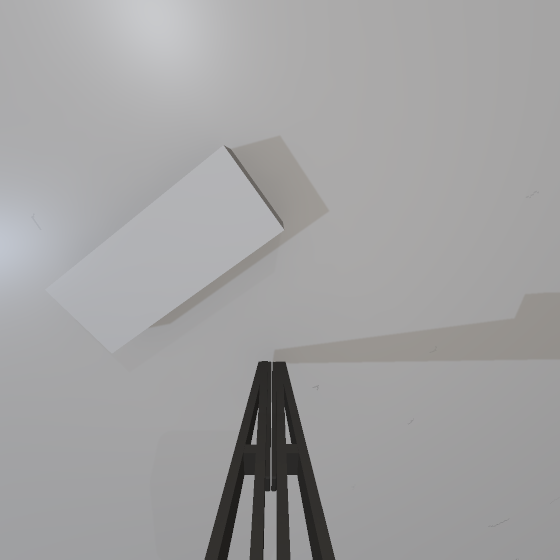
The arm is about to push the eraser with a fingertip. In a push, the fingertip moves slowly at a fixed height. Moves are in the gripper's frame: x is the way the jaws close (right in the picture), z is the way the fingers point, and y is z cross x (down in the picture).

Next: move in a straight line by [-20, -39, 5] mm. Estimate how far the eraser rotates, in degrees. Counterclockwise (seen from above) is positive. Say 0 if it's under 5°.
21
